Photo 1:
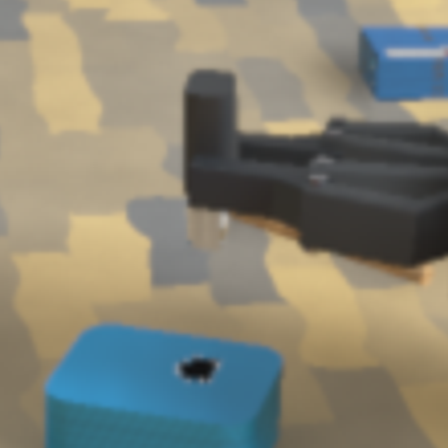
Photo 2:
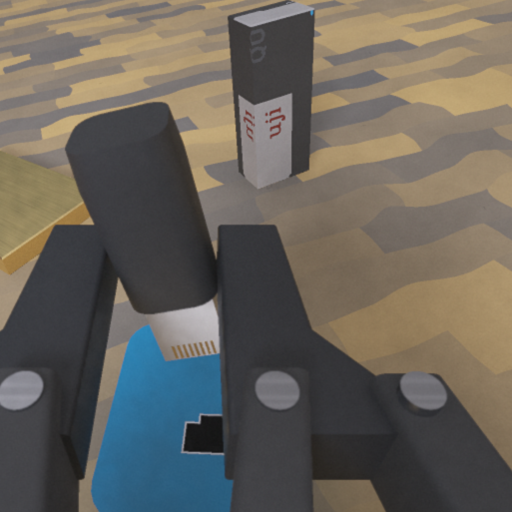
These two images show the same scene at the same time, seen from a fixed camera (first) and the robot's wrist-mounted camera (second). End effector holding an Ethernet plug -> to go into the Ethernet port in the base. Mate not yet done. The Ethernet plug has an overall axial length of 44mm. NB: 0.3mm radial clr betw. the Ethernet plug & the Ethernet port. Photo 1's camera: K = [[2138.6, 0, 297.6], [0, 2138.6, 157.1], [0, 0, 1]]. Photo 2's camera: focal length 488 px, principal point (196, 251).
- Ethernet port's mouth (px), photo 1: (200, 369)
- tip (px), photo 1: (210, 238)
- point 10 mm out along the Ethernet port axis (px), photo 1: (202, 335)
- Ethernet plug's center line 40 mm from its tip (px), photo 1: (210, 96)
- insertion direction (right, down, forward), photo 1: [-0.05, 0.92, 0.38]
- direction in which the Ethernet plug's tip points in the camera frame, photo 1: [-0.01, 0.87, 0.48]
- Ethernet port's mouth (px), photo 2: (210, 438)
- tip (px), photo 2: (197, 343)
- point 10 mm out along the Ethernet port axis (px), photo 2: (205, 415)
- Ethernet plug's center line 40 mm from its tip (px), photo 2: (127, 153)
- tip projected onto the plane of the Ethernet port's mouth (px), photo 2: (215, 442)
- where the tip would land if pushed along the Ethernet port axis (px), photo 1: (206, 367)
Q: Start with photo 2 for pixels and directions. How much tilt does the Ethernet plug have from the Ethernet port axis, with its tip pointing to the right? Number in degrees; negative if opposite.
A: 6
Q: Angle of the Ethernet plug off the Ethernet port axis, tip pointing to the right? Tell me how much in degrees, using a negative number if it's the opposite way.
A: 6
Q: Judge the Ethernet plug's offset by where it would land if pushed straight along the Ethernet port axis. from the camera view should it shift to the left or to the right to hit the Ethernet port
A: to the left
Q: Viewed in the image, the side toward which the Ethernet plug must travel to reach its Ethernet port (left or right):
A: Left
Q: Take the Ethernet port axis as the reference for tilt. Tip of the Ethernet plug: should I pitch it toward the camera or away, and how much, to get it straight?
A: Away, 2°
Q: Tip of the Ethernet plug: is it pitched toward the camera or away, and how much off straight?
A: Toward, 2°
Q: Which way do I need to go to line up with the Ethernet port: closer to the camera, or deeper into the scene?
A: Deeper into the scene.
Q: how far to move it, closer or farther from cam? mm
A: farther, 1.4 mm
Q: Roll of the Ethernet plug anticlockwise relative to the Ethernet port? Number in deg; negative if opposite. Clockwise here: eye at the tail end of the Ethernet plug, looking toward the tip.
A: 6
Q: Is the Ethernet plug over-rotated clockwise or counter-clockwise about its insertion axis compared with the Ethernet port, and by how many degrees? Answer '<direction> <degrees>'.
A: counter-clockwise 6
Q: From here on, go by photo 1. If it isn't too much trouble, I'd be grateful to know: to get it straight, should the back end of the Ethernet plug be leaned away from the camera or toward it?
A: Away
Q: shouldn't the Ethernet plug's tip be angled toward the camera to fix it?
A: yes
